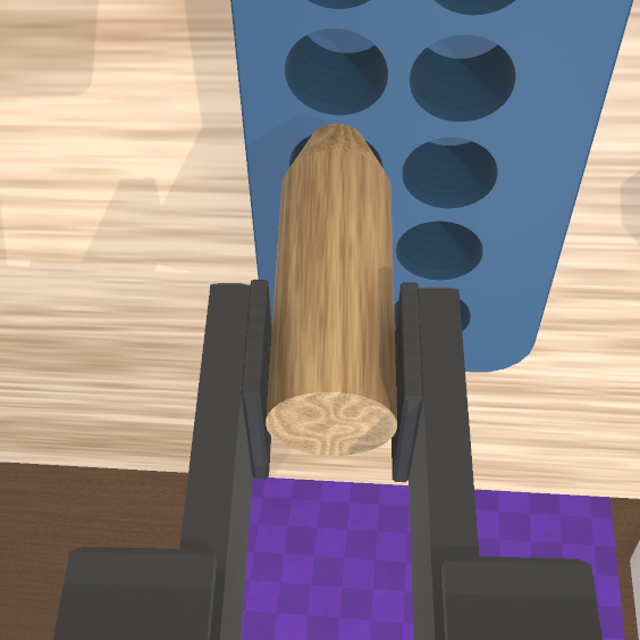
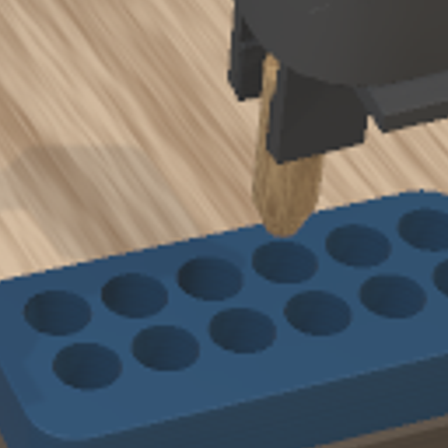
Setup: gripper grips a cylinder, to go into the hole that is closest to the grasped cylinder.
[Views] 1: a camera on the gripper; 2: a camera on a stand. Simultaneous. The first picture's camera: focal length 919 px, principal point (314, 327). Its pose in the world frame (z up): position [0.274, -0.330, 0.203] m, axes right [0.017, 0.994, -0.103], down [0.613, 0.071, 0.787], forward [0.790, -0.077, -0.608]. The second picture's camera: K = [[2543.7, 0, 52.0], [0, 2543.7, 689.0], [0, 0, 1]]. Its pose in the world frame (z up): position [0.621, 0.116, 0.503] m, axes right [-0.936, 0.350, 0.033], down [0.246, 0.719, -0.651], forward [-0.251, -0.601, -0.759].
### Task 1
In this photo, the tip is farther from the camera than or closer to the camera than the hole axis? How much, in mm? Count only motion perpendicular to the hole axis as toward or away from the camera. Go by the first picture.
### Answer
Farther, 3 mm
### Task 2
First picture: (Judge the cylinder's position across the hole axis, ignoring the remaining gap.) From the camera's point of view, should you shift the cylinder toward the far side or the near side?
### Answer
The near side
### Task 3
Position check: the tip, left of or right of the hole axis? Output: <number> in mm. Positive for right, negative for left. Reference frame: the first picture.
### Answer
2
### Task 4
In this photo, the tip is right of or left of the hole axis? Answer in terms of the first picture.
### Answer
Right
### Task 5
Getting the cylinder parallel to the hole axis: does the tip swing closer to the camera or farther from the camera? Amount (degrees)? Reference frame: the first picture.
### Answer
Farther, 3 degrees
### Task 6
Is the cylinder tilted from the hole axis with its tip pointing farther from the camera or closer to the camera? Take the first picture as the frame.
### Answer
Closer
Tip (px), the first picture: (337, 144)
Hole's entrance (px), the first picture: (336, 73)
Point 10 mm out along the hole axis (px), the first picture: (330, 112)
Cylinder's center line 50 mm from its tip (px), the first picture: (331, 415)
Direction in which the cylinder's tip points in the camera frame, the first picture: [0.03, -0.82, 0.57]
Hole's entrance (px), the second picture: (284, 262)
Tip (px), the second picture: (281, 224)
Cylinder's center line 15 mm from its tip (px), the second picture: (286, 181)
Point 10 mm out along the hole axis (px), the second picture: (288, 232)
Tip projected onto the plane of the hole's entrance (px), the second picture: (276, 267)
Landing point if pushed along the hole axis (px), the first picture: (344, 88)
